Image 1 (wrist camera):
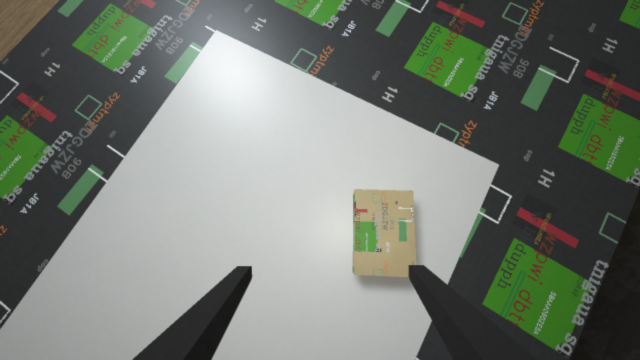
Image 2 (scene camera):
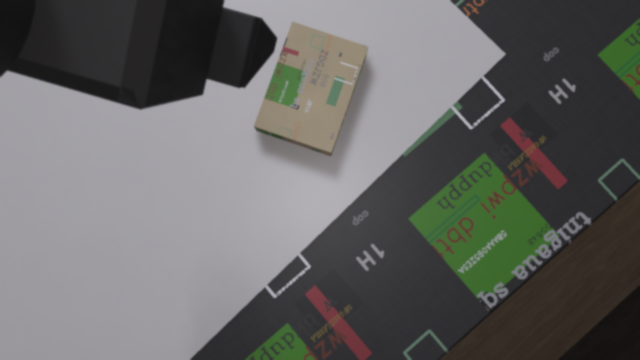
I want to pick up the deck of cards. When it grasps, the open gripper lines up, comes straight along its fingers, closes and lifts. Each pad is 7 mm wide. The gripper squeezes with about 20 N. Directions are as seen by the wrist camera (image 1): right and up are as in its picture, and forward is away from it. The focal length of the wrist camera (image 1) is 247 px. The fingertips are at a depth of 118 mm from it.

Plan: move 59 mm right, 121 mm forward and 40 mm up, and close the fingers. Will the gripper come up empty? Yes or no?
Yes

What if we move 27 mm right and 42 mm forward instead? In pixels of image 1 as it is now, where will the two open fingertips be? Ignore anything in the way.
(311, 247) and (427, 246)

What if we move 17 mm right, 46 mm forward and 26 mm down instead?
(295, 285) and (408, 284)

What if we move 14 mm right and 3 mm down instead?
(279, 277) and (436, 277)

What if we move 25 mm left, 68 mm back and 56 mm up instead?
(42, 124) and (408, 115)

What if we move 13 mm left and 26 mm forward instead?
(241, 255) and (369, 254)

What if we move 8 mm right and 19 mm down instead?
(268, 310) and (425, 310)

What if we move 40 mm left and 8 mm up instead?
(168, 254) and (323, 252)
